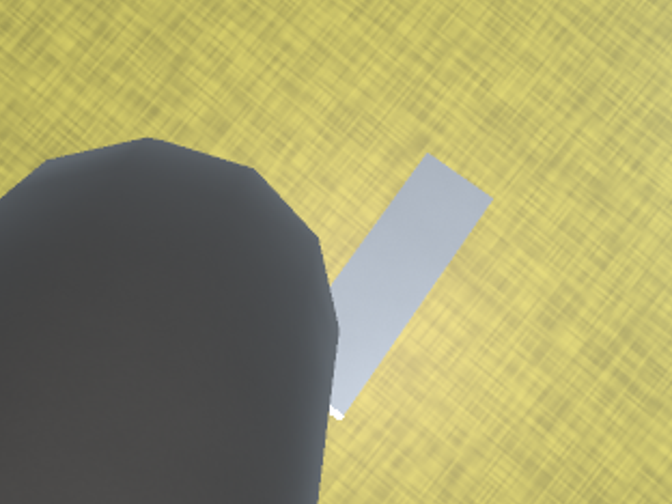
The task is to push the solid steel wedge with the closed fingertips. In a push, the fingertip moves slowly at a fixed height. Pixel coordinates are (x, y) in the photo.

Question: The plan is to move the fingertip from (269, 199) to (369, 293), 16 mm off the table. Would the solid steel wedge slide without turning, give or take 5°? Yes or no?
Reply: No
